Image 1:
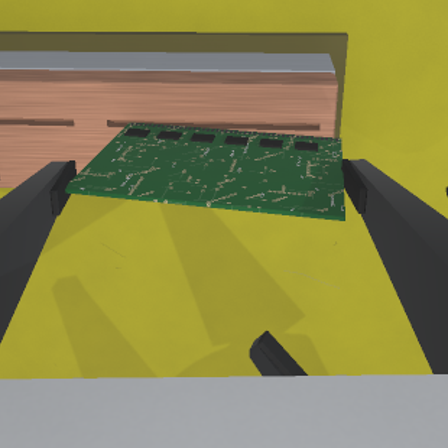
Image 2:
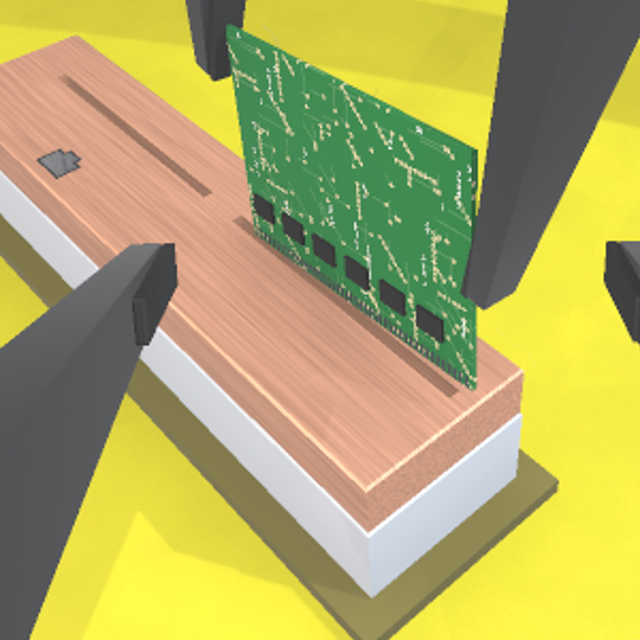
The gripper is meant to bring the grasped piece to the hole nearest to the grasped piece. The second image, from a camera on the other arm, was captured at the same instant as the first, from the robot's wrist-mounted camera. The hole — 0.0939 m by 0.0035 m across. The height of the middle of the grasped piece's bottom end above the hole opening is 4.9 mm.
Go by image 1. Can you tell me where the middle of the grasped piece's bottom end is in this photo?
(232, 131)

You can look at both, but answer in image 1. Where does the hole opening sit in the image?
(211, 125)

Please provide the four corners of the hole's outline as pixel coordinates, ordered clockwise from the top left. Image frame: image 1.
(107, 119), (319, 123), (318, 130), (108, 126)

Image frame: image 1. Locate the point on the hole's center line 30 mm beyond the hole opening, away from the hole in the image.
(204, 155)

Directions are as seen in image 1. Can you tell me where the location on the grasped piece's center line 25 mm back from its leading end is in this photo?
(221, 153)

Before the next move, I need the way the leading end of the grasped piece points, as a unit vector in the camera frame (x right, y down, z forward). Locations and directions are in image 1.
[0.19, -0.37, 0.91]

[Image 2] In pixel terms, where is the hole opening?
(335, 297)

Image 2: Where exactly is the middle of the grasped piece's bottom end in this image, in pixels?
(354, 304)

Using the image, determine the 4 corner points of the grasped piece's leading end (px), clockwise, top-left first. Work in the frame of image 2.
(259, 238), (264, 235), (470, 384), (465, 387)

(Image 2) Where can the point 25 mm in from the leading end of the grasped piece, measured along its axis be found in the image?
(348, 227)

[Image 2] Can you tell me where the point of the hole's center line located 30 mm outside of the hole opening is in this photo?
(329, 215)

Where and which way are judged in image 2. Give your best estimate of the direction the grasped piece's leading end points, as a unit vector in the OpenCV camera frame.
[0.04, 0.83, 0.56]

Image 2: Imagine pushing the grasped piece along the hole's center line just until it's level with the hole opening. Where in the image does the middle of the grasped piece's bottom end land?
(355, 316)

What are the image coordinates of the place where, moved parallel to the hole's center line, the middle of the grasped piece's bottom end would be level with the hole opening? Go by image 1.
(232, 127)

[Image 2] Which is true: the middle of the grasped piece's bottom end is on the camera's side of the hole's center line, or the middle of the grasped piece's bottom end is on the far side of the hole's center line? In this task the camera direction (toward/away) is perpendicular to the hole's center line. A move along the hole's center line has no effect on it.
camera's side

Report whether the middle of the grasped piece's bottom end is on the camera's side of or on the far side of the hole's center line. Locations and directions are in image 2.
camera's side

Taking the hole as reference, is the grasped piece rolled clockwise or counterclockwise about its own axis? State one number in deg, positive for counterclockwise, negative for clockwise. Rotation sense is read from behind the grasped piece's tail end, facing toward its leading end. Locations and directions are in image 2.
-1.1

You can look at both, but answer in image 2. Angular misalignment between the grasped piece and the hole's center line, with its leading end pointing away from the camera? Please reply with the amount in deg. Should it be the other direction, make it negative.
-6.5

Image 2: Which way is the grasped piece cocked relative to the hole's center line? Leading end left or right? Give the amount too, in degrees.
1.1° right
